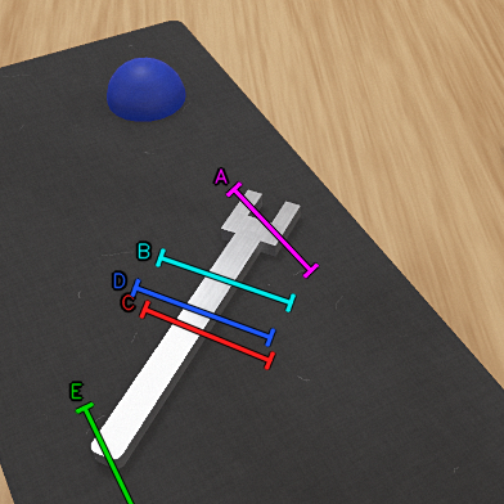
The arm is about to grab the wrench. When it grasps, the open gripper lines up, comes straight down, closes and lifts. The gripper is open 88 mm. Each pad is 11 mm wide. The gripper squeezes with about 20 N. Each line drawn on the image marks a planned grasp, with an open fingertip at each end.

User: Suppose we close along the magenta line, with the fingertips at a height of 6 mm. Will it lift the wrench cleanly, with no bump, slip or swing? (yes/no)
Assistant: no
